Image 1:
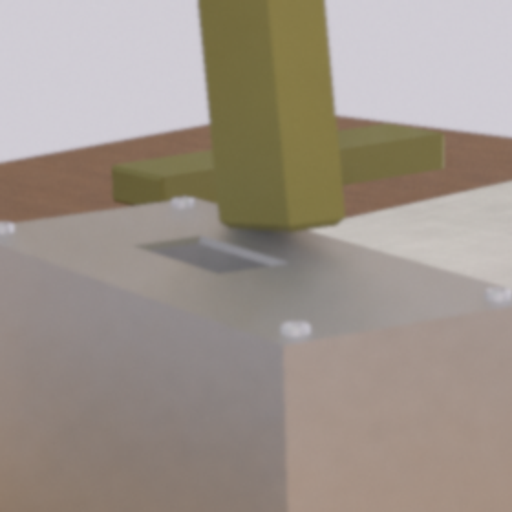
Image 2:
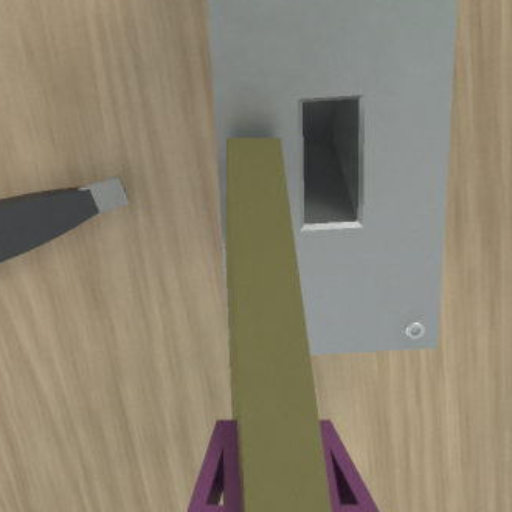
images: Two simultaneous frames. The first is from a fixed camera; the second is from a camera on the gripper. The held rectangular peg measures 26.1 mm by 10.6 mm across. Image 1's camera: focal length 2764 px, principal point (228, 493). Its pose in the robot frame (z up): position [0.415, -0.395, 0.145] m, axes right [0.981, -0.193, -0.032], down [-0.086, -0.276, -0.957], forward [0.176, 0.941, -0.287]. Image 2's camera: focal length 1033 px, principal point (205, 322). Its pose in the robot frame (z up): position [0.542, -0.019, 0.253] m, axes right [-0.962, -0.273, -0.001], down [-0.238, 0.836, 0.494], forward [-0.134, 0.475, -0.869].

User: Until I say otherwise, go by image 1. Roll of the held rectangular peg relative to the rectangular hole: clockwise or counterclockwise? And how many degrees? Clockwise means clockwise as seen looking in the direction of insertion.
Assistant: clockwise, 4°

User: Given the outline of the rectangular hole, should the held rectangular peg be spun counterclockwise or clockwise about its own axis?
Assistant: counterclockwise

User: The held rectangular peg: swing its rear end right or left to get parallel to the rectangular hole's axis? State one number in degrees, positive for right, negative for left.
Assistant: 4

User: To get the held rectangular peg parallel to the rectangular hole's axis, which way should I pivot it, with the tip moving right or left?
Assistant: left

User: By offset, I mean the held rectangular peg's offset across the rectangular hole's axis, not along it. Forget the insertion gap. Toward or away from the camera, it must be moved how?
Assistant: Toward the camera

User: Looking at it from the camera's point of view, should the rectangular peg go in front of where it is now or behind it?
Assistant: front

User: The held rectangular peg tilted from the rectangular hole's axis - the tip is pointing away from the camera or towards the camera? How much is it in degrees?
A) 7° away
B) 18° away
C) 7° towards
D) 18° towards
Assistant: C

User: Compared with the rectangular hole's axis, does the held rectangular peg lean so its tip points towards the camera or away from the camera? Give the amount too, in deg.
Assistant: towards, 7°

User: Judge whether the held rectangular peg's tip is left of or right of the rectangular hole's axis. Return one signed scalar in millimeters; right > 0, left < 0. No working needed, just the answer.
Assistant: 12.3
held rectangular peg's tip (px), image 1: (281, 227)
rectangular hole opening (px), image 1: (209, 254)
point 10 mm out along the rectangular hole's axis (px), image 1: (207, 194)
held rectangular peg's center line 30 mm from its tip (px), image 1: (264, 49)
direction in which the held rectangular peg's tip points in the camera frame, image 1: [0.10, 0.98, 0.17]
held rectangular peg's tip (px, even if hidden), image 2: (251, 191)
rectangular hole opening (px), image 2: (331, 165)
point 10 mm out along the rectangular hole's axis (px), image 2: (336, 183)
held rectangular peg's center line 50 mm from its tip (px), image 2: (263, 342)
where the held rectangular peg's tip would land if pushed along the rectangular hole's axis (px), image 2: (251, 188)
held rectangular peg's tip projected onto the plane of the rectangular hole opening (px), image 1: (282, 237)
